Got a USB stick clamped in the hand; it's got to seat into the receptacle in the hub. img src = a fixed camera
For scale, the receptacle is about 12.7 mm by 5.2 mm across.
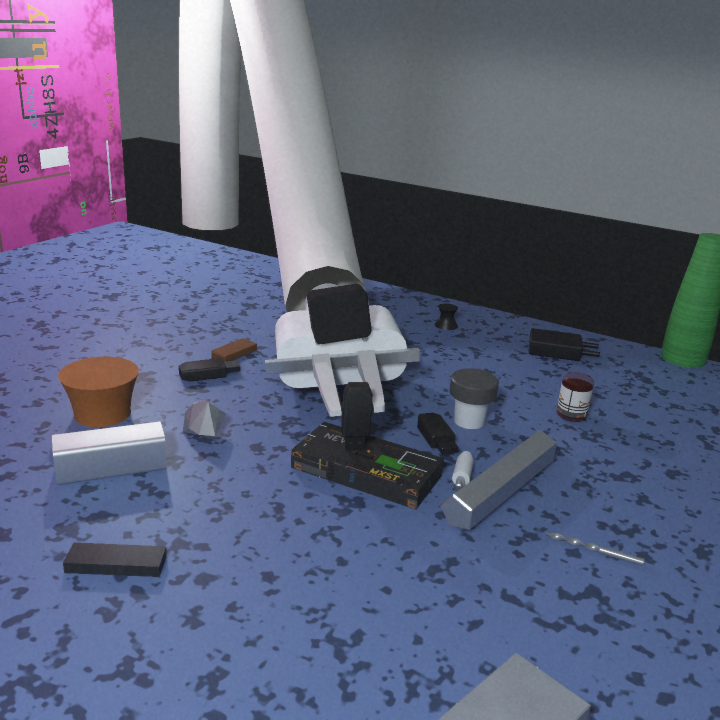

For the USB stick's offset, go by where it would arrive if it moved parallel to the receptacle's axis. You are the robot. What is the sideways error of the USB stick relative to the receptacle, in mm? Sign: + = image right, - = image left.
-7.0 mm

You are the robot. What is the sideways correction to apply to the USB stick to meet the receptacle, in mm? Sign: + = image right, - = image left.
+7.0 mm

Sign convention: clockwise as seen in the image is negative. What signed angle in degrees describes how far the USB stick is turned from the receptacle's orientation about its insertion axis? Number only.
34

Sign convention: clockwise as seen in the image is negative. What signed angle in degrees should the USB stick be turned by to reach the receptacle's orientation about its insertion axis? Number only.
-34

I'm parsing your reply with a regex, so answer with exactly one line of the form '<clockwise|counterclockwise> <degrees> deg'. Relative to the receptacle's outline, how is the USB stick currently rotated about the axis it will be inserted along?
counterclockwise 34 deg

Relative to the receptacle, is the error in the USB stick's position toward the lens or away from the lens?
Away from the lens

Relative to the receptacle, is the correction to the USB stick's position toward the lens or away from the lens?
Toward the lens

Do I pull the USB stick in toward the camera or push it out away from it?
Pull it in toward the camera, 7.0 mm.
